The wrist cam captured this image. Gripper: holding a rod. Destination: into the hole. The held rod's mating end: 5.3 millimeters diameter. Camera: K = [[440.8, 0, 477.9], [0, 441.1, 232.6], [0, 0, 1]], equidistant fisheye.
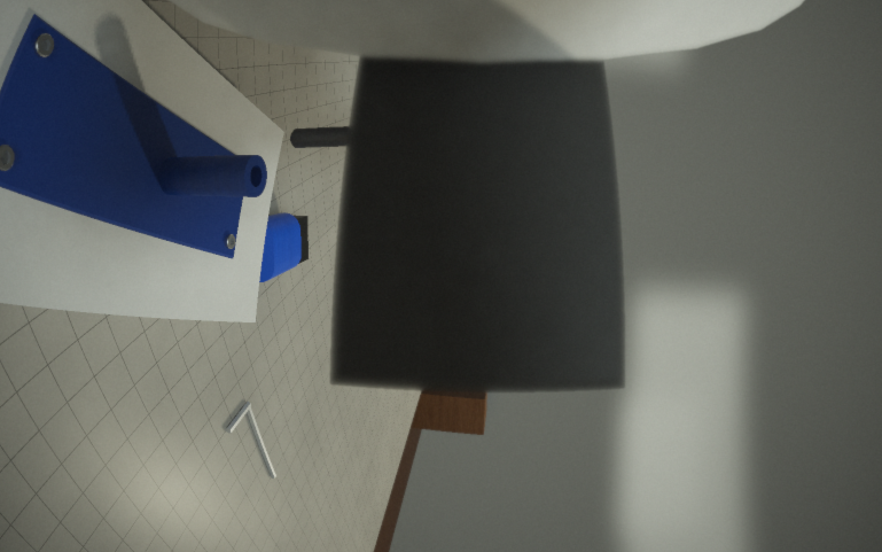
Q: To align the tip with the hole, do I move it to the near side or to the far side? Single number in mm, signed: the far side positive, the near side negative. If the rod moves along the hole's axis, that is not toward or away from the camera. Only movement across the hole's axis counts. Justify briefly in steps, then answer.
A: Tip at (292, 138), hole at (256, 176)
Gap along the axis ≈ 6.6 mm
Pushed straight in, it lands at (272, 139)
Its miss has a component of 15.8 px to the far side
Scale that way ≈ 1.95 px/mm
Offset = 15.8 / 1.95 = 8.1 mm
Answer: -8.1
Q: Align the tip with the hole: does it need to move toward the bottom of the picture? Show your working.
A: Tip at (292, 138), hole at (256, 176)
Gap along the axis ≈ 6.6 mm
Pushed straight in, it lands at (272, 139)
Its miss has a component of 36.7 px toward the top of the picture
Scale that way ≈ 3.74 px/mm
Offset = 36.7 / 3.74 = 9.8 mm
Answer: yes
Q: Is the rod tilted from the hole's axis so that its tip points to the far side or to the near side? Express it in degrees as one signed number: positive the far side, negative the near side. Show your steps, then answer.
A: Tip at (292, 138)
10 mm back along its center line: (326, 137)
If it were straight, that would be at (325, 138)
The difference has a component of 1.3 px to the far side
At about 1.57 px/mm, that's 1.3 / 1.57 = 0.8 mm
Its tail end leans asin(0.8 / 10) = 5° that way, so its tip points to the near side
Answer: -5
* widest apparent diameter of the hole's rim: 22 px
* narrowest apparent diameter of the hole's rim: 12 px
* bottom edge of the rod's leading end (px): (292, 145)
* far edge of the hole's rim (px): (261, 175)
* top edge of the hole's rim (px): (256, 165)
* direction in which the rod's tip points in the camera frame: [-1.00, -0.01, 0.00]
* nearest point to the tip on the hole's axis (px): (277, 176)
